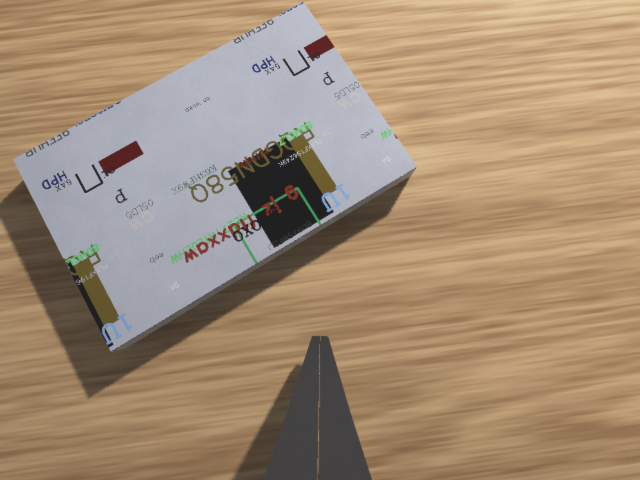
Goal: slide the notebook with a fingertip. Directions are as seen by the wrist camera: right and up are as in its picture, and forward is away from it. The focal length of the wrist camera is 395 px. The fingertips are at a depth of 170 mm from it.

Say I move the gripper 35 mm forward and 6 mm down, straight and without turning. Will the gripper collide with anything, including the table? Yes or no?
Yes

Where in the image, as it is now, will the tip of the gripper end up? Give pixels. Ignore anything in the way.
(320, 334)

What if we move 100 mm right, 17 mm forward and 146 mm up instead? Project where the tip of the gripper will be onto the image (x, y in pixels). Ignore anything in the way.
(530, 23)

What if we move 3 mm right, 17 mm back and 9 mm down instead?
(328, 375)

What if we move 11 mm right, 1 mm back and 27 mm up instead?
(346, 278)

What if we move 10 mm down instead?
(320, 363)
